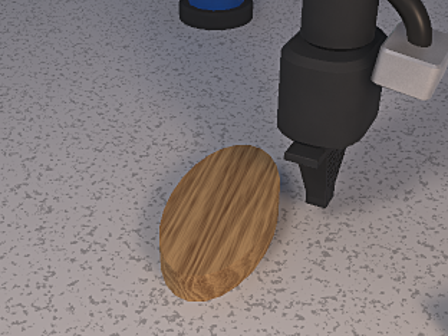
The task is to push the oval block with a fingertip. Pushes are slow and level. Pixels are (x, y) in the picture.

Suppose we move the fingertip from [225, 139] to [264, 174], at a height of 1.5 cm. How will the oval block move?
It slides, and turns clockwise by about 20° (seen from above).
